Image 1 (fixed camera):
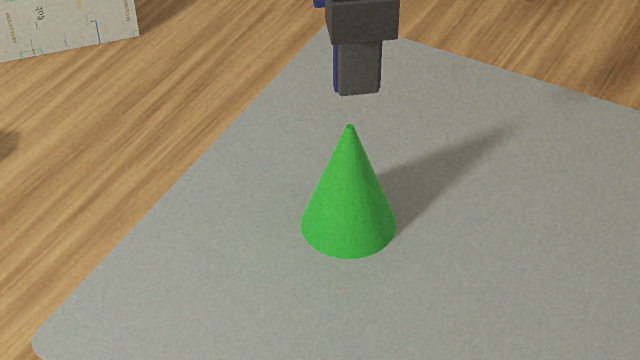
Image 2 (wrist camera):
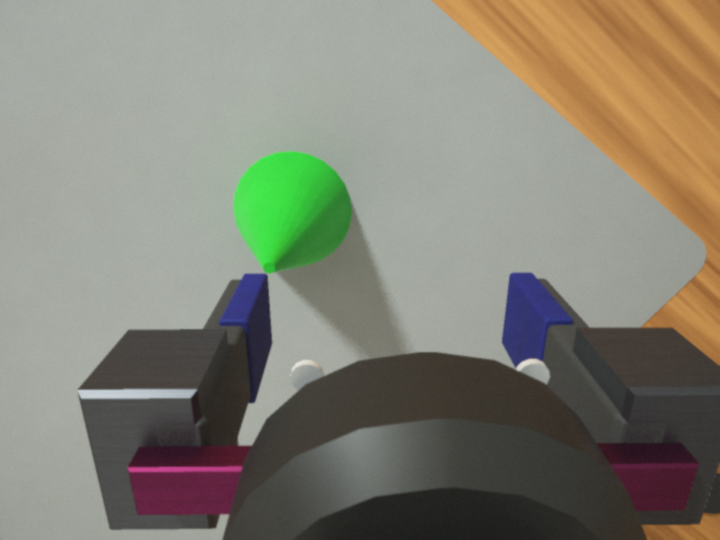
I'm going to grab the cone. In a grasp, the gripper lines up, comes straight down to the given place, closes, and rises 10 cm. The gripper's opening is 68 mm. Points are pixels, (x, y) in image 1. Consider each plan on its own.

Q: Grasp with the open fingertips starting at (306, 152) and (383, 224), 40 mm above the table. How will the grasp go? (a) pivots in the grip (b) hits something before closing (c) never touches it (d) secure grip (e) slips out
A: d

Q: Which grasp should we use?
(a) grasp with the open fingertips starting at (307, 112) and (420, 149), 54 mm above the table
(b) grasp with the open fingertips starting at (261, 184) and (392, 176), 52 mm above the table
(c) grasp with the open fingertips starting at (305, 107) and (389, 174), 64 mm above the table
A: (c)

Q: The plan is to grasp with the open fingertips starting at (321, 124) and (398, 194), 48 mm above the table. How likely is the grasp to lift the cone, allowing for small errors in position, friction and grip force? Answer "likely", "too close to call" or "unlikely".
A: likely

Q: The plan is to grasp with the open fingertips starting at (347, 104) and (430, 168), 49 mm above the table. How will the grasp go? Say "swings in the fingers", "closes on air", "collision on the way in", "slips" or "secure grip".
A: closes on air

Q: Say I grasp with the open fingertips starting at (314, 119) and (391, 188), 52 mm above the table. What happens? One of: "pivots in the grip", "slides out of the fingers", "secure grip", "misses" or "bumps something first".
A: secure grip

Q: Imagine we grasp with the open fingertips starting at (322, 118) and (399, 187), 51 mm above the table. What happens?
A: It's held firmly, and lifts cleanly.

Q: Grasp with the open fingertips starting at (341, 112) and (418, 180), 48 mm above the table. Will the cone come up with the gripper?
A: No.

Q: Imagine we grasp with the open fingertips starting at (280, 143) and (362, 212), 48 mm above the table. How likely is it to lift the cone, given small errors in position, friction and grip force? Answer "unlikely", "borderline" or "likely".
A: unlikely

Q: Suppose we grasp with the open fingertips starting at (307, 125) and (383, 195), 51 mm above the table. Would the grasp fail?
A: No
